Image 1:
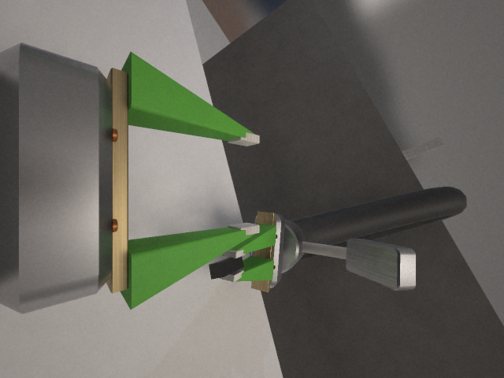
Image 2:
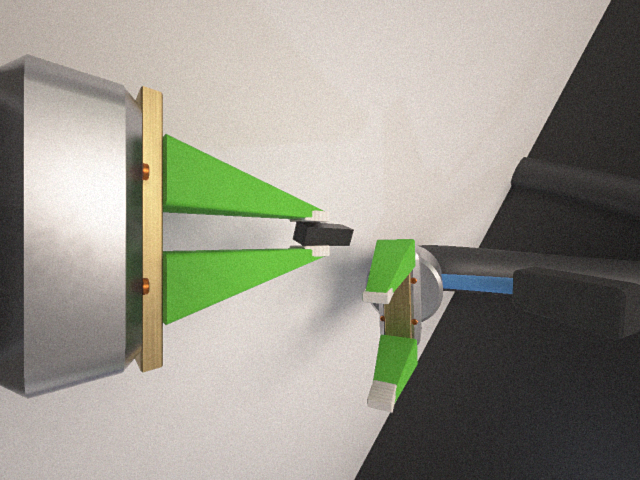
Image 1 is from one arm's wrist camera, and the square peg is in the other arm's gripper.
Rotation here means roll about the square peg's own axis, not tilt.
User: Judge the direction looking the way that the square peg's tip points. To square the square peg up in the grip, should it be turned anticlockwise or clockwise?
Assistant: anticlockwise
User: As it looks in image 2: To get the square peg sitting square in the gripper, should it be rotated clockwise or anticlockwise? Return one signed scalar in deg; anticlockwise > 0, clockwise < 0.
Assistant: 20
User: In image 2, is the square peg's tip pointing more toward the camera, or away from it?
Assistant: away
